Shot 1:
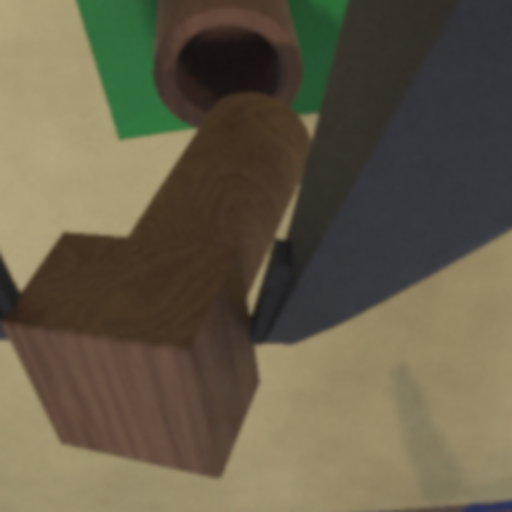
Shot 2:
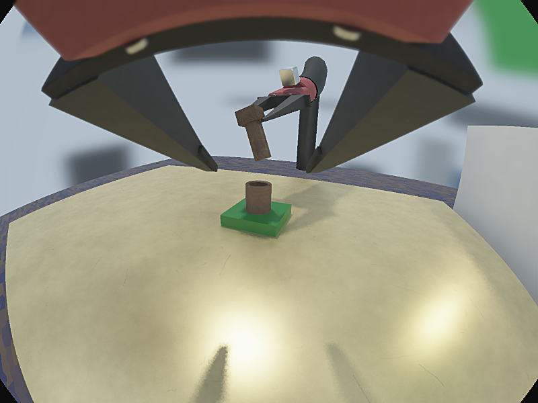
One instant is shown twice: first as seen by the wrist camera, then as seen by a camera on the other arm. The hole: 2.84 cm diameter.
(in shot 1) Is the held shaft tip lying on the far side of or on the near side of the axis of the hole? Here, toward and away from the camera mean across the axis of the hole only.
near side
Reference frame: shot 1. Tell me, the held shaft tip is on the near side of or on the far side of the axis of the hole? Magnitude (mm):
near side, 3.0 mm
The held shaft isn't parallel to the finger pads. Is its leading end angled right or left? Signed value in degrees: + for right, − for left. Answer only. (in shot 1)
20
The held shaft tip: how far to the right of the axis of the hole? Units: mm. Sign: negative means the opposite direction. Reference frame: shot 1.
5.5
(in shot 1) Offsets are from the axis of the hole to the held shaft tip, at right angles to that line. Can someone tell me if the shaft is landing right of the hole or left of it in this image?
It's landing right of it.
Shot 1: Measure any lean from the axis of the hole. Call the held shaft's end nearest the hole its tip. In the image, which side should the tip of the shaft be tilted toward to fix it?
Left
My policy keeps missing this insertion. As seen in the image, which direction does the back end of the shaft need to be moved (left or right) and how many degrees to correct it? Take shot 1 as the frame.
Right, 20 degrees
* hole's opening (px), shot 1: (228, 74)
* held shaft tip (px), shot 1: (257, 140)
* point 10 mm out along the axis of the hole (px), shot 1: (229, 93)
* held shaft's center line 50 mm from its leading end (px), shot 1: (177, 285)
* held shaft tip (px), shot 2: (263, 159)
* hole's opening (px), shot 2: (258, 183)
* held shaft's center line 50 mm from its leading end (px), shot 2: (253, 127)
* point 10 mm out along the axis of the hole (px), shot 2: (258, 177)
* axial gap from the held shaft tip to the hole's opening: 36.9 mm
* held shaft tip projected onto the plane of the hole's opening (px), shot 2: (262, 183)
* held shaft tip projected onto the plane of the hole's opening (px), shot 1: (247, 63)
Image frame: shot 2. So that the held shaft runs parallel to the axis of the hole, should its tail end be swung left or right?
right
